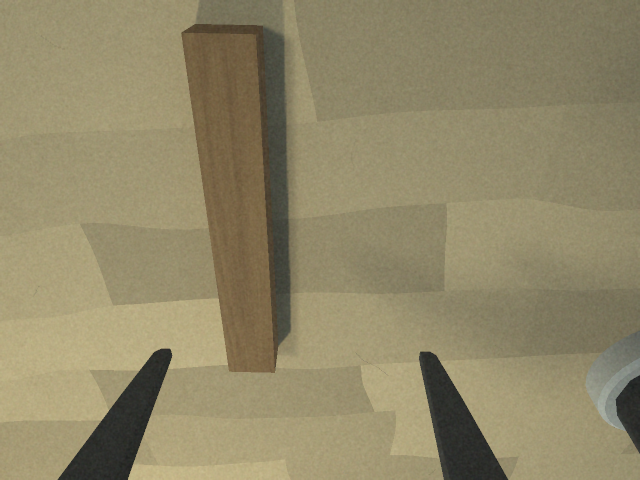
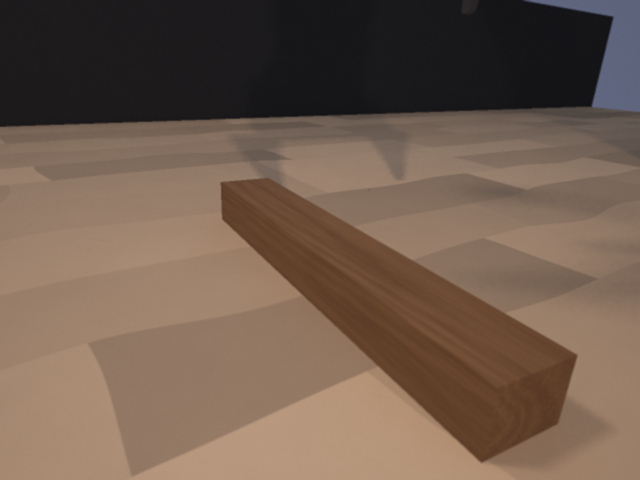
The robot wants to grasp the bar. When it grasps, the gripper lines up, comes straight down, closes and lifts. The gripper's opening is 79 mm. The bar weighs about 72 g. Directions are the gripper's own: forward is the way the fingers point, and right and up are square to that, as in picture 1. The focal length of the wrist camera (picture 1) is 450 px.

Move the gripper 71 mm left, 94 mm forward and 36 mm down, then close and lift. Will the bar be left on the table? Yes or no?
Yes

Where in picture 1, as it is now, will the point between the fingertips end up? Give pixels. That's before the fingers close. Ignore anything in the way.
[176, 265]
